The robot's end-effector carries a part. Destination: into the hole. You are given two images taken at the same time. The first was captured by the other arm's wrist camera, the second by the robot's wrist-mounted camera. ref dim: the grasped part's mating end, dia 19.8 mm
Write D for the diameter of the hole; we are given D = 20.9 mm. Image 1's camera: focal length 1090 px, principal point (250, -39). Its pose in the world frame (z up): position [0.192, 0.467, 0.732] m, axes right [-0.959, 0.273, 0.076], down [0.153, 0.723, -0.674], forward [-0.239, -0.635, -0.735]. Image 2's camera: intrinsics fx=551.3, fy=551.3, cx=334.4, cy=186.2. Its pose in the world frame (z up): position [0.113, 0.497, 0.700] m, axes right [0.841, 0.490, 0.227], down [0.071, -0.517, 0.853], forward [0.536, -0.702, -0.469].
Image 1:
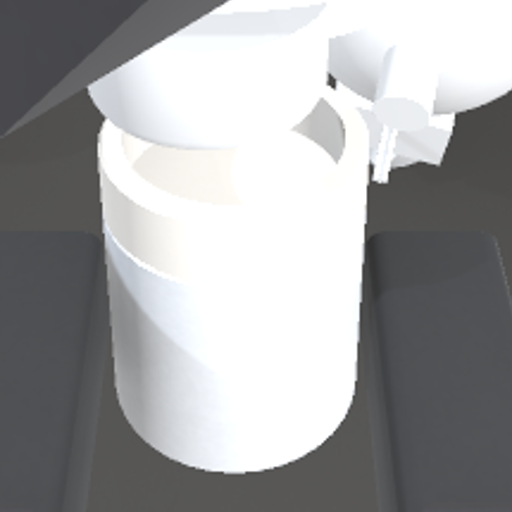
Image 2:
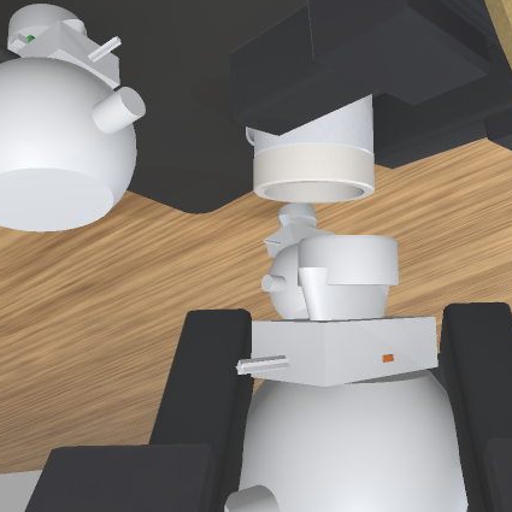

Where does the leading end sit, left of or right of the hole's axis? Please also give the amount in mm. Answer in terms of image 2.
6.7 mm right

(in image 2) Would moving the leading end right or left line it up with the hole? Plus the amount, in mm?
6.7 mm left

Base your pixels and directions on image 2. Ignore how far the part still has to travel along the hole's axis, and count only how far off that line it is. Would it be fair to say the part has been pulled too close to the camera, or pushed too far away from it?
pulled

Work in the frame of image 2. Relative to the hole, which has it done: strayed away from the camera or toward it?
toward
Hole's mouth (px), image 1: (233, 132)
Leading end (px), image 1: (207, 81)
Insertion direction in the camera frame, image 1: [0.00, 0.89, 0.45]
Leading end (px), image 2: (347, 240)
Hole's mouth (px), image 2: (314, 193)
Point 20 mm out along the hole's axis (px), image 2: (314, 290)
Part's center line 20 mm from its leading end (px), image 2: (349, 344)
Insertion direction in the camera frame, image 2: [-0.01, -0.98, 0.20]
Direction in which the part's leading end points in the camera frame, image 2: [-0.01, -0.98, 0.20]
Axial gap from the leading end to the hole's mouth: 10.3 mm
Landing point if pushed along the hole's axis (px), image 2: (346, 189)
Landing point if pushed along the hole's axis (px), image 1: (209, 180)
